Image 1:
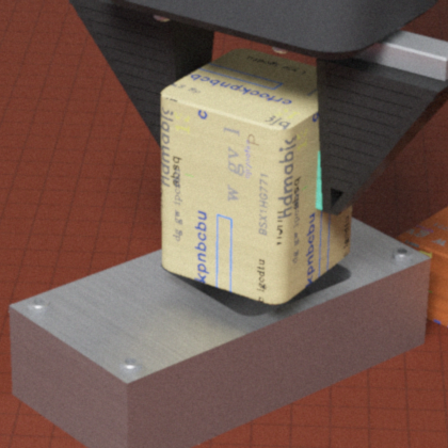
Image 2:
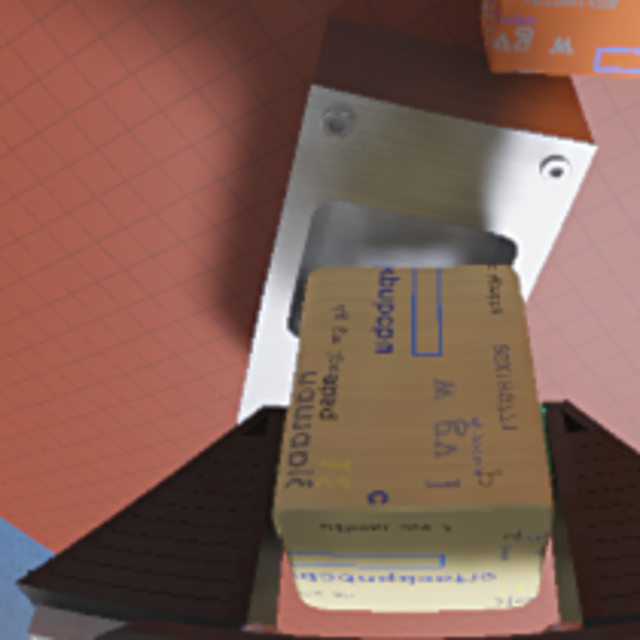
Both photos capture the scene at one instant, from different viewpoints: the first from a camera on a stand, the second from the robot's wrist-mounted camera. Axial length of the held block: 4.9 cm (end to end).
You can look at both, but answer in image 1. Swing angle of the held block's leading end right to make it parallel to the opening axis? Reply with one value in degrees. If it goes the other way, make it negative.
0
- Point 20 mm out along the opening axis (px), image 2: (395, 371)
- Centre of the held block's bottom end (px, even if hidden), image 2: (416, 335)
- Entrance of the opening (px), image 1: (256, 269)
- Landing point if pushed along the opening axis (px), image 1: (256, 280)
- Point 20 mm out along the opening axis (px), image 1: (258, 201)
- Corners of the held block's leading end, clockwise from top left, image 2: (308, 266), (518, 263), (509, 390), (328, 392)
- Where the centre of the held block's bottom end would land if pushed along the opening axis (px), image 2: (416, 311)
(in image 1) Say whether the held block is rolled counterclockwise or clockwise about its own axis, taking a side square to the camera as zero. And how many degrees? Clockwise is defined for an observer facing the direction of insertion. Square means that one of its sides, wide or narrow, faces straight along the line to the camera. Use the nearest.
Clockwise, 32°
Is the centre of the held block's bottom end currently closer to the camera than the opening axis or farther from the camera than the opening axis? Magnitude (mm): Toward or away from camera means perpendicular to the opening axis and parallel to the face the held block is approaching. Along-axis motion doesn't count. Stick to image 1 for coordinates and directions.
Closer, 6.3 mm
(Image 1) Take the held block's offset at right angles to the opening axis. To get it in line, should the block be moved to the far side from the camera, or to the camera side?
To the far side from the camera, 6.3 mm.
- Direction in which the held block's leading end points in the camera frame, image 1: [-0.02, 0.86, 0.50]
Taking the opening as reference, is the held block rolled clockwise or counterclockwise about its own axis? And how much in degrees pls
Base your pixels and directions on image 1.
Counterclockwise, 16°
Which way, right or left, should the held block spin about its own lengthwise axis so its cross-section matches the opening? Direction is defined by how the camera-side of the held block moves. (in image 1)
Left
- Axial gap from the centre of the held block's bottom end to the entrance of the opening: 6.5 mm
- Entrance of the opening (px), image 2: (397, 292)
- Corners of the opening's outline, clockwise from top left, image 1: (153, 263), (263, 223), (359, 275), (249, 320)
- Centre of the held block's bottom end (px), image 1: (256, 259)
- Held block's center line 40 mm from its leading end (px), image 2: (415, 517)
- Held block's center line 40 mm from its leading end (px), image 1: (259, 119)
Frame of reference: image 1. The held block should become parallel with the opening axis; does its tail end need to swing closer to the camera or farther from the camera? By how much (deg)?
0°
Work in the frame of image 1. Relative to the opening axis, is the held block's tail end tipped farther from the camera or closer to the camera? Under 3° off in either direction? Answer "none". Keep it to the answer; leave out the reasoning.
none
